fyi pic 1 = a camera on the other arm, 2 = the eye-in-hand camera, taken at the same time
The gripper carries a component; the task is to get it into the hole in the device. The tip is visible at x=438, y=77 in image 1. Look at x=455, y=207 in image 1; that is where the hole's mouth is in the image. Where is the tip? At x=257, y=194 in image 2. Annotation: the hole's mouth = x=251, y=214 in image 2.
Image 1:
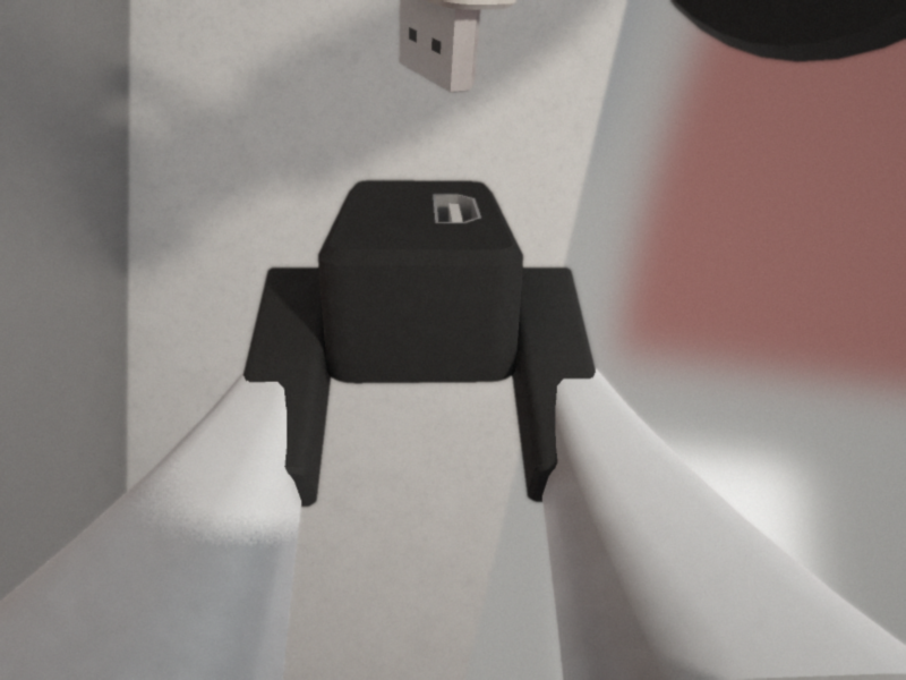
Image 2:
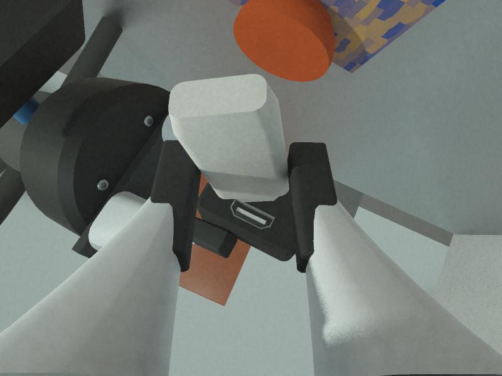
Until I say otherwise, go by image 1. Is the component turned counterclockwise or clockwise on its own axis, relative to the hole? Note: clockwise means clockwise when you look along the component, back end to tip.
counterclockwise
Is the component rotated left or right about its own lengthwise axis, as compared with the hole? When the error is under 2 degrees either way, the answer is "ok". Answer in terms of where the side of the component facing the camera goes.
right
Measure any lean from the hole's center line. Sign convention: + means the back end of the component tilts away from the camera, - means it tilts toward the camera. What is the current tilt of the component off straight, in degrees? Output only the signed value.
-11
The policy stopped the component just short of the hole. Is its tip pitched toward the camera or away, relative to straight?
Its tip is pitched away from the camera.
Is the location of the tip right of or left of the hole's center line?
left
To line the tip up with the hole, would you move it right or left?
right
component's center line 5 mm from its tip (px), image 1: x=441, y=32
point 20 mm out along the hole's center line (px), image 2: x=252, y=196
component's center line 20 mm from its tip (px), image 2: x=245, y=165
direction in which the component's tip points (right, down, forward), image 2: [0.17, 0.38, 0.91]
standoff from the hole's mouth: 16 mm
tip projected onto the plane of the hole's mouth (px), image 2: x=256, y=209
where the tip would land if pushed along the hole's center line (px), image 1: x=438, y=206
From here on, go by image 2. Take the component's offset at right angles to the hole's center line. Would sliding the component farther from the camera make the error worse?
Yes
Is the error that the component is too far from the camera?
Yes
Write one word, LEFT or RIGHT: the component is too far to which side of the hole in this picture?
RIGHT
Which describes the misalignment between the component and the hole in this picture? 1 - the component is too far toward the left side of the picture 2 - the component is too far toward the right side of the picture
2
